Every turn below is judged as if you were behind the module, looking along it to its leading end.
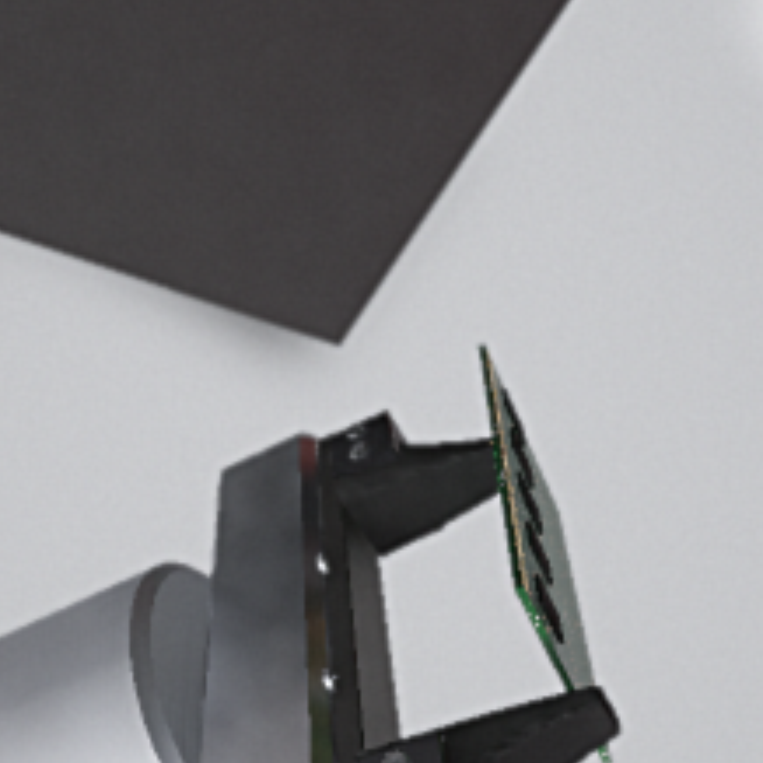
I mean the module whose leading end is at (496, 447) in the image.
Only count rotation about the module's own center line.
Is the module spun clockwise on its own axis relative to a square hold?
No
